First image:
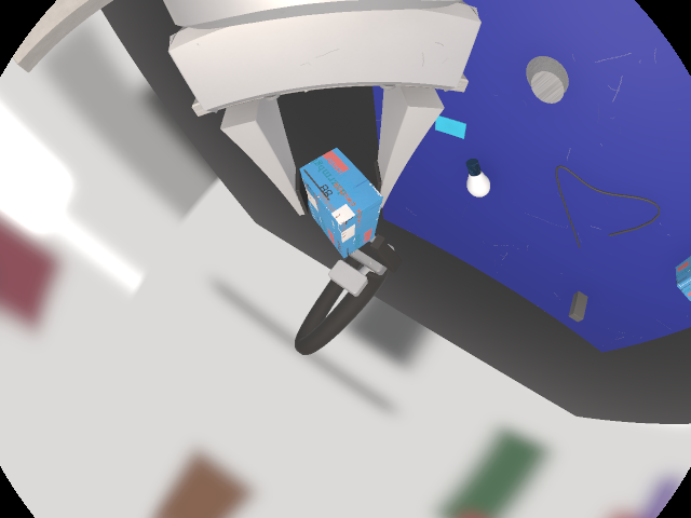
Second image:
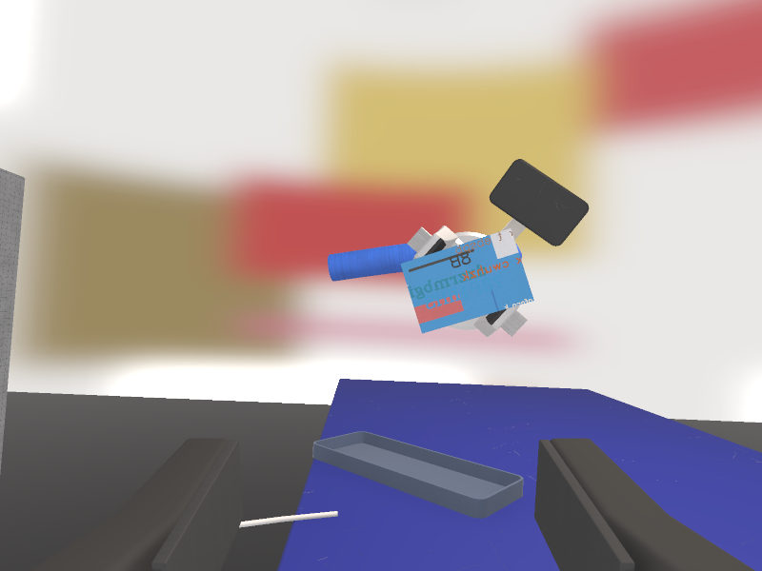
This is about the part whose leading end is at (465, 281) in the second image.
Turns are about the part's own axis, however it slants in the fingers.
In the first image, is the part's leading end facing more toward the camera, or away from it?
Away

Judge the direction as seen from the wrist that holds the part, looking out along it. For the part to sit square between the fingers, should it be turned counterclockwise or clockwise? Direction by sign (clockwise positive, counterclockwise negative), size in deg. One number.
31

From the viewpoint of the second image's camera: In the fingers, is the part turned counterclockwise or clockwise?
Clockwise

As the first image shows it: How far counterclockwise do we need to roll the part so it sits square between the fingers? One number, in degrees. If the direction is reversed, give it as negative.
-31

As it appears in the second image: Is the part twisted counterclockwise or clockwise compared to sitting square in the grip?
Clockwise
